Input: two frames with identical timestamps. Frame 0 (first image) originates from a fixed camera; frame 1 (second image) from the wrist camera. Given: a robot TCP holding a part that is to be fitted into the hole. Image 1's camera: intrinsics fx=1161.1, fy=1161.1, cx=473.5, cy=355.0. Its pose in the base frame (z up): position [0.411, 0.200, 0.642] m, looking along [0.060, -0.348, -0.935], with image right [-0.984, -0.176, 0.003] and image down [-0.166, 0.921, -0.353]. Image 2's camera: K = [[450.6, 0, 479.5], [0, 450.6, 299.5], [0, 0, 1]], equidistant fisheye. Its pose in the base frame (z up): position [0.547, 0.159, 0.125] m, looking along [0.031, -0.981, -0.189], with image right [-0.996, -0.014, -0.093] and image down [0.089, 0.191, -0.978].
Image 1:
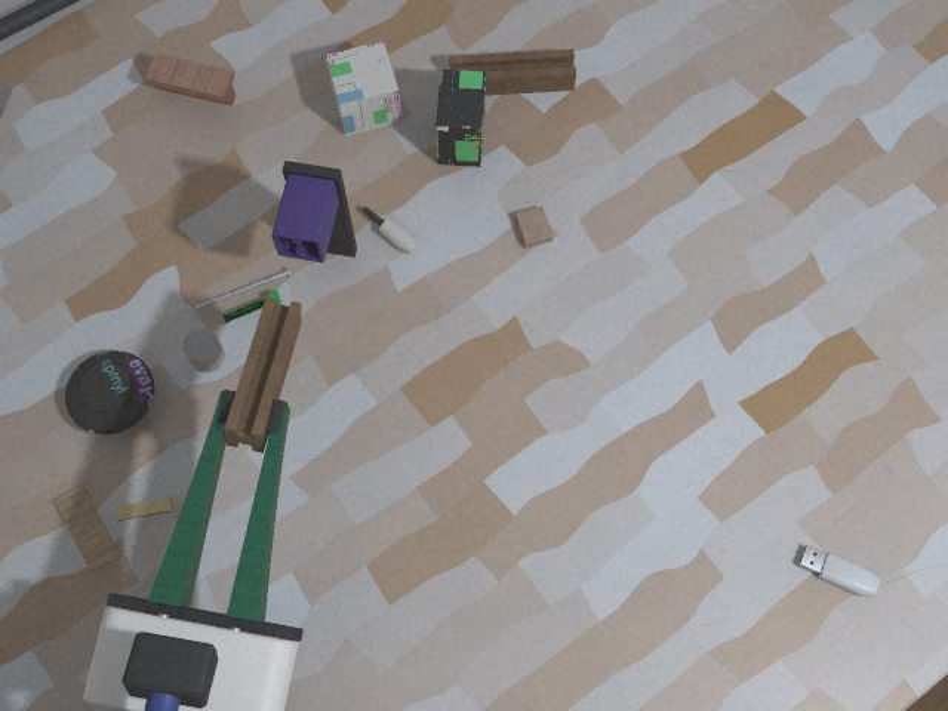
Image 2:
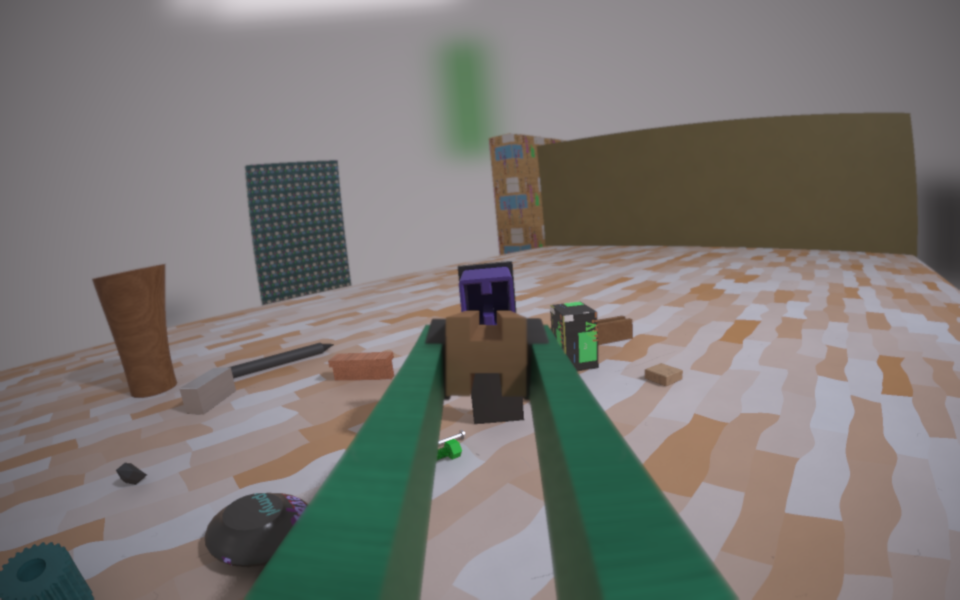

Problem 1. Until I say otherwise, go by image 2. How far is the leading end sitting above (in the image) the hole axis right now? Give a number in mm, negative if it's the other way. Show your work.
Leading end at [487, 333], hole at [487, 304]
Gap along the axis ≈ 33.4 mm
Pushed straight in, it lands at [487, 315]
Its miss has a component of 10.7 px down in the image
Scale that way ≈ 2.03 px/mm
Offset = 10.7 / 2.03 = 5.3 mm
Answer: -5.3

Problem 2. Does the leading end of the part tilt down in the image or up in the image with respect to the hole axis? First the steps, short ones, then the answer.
Leading end at [487, 333]
50 mm back along its center line: [487, 345]
If it were straight, that would be at [488, 377]
The difference has a component of 31.0 px up in the image
At about 3.14 px/mm, that's 31.0 / 3.14 = 9.9 mm
Its rear end leans asin(9.9 / 50) = 11° that way, so its leading end points down in the image
Answer: Down

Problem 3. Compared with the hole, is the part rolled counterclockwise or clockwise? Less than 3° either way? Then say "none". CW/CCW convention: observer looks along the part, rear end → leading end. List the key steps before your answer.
Across its leading end, its midline runs from [465, 333] to [510, 333]
Matched to the hole, that would run from [465, 335] to [510, 331]
So it's rolled about 5° clockwise
Answer: Clockwise
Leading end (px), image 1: [284, 309]
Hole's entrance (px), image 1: [298, 249]
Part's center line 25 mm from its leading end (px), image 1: [272, 348]
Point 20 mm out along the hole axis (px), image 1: [289, 282]
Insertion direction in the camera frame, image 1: [0.18, -0.92, 0.35]
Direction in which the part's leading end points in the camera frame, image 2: [0.02, 0.01, 1.00]
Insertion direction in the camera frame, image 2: [0.01, -0.19, 0.98]
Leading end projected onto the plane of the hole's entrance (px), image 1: [298, 253]
